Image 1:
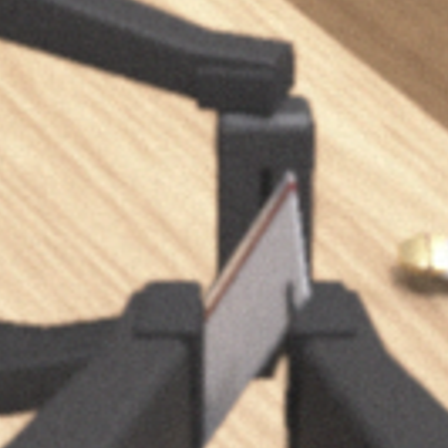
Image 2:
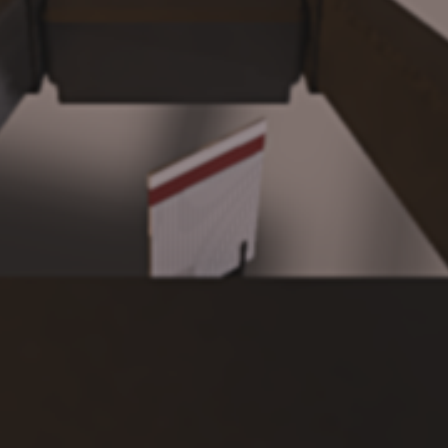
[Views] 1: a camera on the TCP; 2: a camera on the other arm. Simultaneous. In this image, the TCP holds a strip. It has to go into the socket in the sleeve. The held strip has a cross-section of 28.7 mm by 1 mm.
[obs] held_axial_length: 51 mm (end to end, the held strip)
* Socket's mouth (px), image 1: [265, 242]
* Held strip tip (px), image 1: [247, 240]
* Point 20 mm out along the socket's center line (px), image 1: [267, 284]
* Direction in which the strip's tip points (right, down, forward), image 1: [-0.01, -0.38, 0.92]
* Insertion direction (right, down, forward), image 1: [-0.01, -0.38, 0.92]
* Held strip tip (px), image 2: [209, 145]
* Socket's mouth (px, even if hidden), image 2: [174, 73]
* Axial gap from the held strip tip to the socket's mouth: 17.5 mm
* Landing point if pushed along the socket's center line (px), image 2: [211, 86]
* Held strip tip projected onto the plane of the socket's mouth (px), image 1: [247, 207]
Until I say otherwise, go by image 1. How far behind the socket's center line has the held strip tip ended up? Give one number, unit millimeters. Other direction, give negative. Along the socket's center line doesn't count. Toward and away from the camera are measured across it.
-7.4
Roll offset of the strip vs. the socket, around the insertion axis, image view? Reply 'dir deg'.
cw 31
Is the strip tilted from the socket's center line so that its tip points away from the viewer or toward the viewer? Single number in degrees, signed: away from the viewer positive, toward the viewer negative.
0
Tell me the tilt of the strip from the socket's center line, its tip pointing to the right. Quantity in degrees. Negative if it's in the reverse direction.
0
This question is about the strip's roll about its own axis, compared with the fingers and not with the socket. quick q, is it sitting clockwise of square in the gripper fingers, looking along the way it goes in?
yes
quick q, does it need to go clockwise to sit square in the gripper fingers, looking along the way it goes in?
no
